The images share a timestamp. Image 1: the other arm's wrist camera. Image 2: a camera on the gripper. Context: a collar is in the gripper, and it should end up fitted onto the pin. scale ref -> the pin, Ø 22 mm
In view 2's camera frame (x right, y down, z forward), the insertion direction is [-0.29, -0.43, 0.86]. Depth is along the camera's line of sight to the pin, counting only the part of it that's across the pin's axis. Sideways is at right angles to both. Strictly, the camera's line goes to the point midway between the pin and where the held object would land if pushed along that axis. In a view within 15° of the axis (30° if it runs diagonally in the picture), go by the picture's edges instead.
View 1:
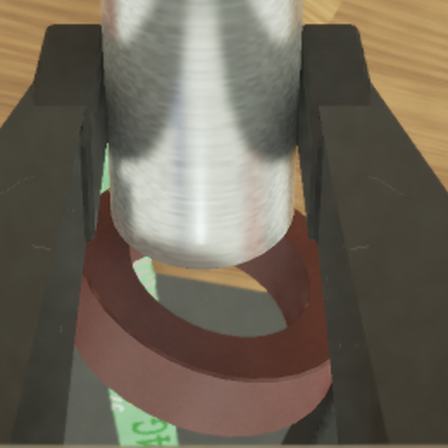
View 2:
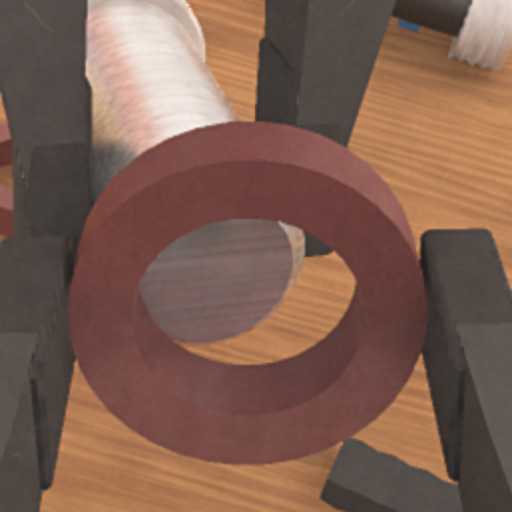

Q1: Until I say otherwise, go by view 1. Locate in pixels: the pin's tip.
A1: (202, 215)
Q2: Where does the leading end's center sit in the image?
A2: (220, 263)
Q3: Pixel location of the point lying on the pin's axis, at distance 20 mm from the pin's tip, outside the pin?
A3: (202, 335)
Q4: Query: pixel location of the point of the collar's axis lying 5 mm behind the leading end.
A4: (209, 294)
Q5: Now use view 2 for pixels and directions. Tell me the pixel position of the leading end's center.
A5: (247, 273)
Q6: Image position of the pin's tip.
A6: (212, 273)
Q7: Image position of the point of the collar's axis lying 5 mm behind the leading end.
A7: (247, 299)
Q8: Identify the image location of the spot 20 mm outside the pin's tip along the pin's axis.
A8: (267, 389)
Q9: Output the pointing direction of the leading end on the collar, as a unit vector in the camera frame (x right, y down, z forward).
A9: [-0.02, -0.40, 0.92]
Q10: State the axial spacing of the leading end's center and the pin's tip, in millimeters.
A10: 4.9 mm
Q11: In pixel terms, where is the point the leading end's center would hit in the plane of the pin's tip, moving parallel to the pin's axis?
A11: (234, 248)
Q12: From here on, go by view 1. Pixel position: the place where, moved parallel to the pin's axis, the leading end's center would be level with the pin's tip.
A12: (221, 232)
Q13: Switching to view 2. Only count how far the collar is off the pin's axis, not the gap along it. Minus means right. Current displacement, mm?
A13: -3.3 mm
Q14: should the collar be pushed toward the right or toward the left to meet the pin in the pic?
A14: toward the left
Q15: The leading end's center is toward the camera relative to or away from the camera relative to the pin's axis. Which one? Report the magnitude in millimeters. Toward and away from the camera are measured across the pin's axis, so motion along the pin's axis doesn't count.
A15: Toward, 1.7 mm
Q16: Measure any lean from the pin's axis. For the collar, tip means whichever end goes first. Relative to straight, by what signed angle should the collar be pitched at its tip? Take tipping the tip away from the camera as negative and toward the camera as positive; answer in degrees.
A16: +9°
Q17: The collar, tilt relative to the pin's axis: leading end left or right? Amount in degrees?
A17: Right, 14°
